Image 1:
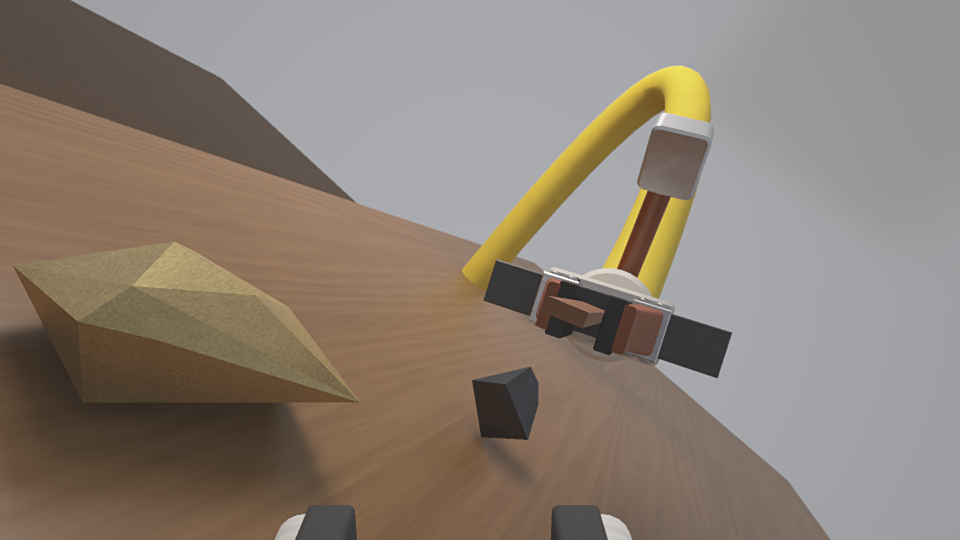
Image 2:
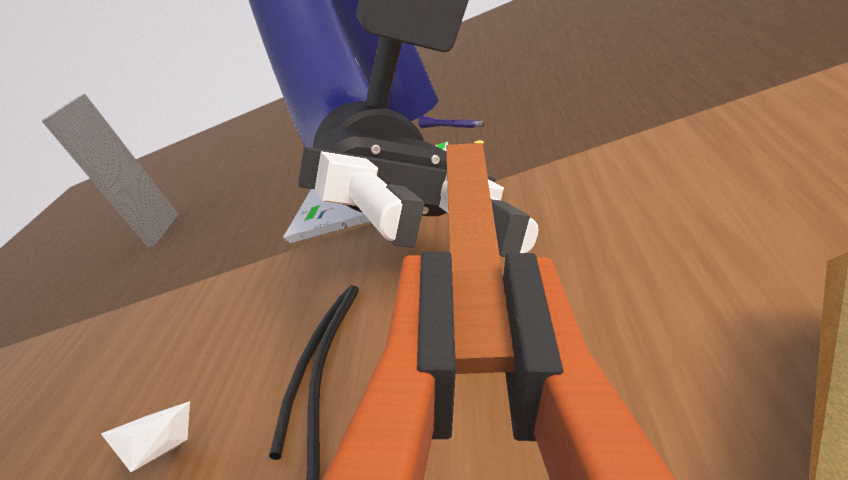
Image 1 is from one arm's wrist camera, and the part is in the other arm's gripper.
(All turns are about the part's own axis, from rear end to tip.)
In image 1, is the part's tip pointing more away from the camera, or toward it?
toward
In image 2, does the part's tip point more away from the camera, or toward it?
away
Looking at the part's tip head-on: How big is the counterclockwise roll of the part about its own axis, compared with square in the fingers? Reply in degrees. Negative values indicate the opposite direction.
-5
